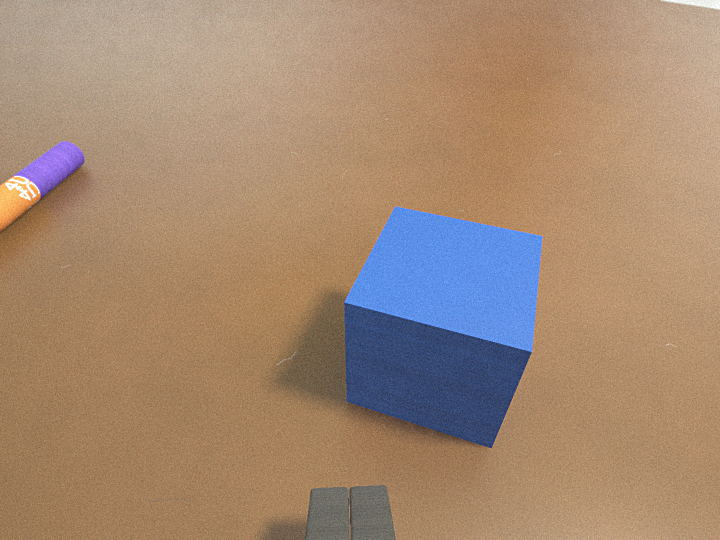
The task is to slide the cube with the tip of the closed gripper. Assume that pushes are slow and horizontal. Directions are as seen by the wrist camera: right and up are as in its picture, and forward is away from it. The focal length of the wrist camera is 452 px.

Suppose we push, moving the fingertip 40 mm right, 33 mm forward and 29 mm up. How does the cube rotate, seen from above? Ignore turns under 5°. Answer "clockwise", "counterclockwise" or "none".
counterclockwise

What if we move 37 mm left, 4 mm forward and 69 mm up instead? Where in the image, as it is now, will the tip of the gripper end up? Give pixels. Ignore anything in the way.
(204, 220)

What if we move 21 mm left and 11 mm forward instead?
(273, 477)

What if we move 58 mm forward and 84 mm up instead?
(352, 195)

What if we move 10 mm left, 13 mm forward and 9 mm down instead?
(313, 507)
